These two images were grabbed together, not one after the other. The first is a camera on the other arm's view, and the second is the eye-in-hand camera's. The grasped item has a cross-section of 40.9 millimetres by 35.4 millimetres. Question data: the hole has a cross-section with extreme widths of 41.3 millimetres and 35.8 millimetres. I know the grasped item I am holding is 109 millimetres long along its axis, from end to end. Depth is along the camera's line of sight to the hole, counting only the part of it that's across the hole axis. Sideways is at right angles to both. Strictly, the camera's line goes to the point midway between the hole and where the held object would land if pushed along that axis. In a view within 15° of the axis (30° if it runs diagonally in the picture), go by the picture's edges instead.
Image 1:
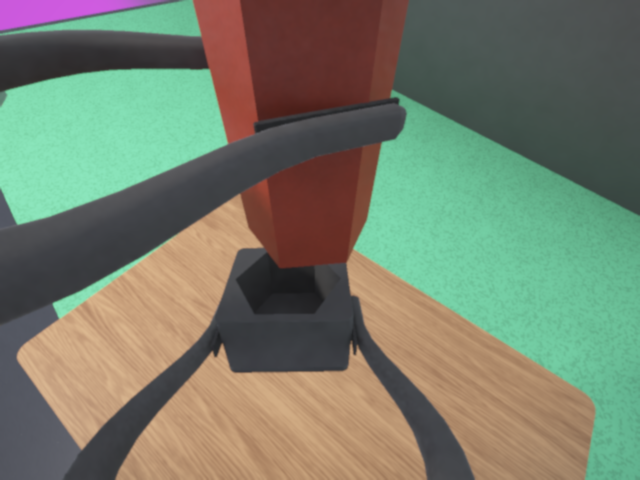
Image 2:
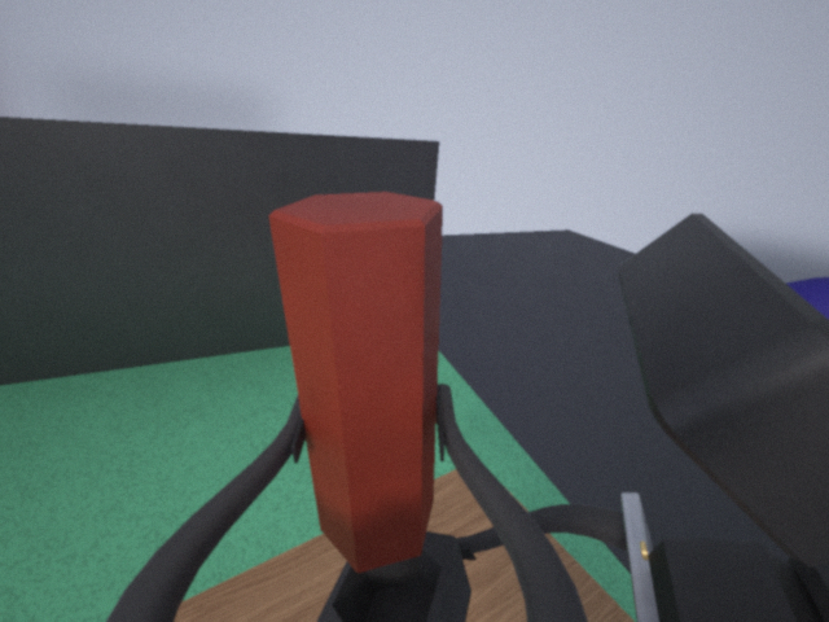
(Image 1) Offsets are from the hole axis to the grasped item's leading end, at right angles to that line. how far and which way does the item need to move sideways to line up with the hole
8.6 mm left
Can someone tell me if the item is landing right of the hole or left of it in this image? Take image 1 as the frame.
It's landing right of it.
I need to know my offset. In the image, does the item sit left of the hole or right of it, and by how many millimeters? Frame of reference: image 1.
Right of it, 8.6 mm
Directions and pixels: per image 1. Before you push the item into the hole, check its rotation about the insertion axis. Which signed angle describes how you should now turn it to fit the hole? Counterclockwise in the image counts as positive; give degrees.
-5°
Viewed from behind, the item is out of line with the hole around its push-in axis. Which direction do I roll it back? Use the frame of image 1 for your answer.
Clockwise
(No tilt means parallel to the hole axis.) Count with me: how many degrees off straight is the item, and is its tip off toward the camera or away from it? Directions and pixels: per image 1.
15 degrees, away from the camera.
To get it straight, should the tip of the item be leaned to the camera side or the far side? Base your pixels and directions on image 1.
Lean it 15° to the camera side.
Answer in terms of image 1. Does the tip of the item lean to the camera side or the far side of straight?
It leans to the far side, by 15°.
